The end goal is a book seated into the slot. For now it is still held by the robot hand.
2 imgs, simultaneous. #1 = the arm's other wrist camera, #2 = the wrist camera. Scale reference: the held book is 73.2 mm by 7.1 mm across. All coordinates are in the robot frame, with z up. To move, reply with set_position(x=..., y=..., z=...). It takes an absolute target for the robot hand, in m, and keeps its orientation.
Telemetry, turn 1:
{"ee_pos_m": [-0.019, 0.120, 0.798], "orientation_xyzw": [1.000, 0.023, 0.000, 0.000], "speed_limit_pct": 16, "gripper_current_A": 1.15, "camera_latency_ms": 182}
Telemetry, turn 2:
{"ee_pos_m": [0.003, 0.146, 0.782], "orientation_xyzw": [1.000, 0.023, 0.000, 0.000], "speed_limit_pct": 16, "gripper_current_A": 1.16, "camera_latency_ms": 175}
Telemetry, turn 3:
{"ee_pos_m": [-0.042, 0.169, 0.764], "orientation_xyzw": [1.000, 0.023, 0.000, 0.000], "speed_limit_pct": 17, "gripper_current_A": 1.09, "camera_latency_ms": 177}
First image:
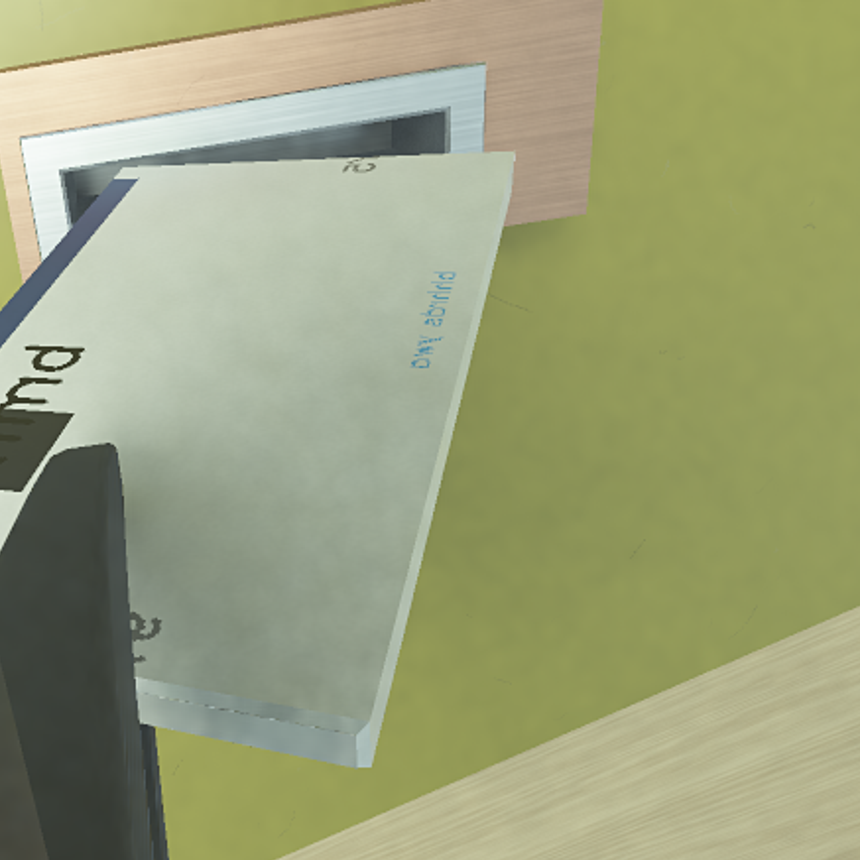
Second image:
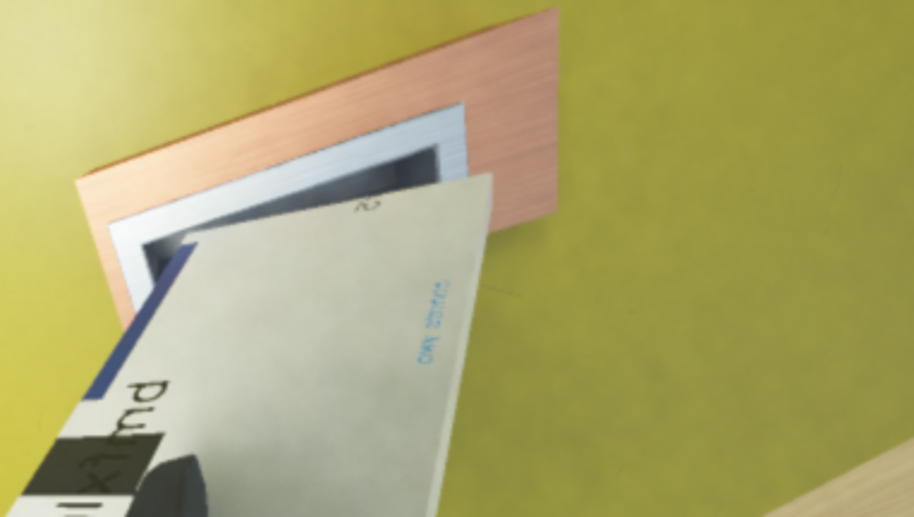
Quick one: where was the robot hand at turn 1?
[-0.019, 0.120, 0.798]
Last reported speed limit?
17%
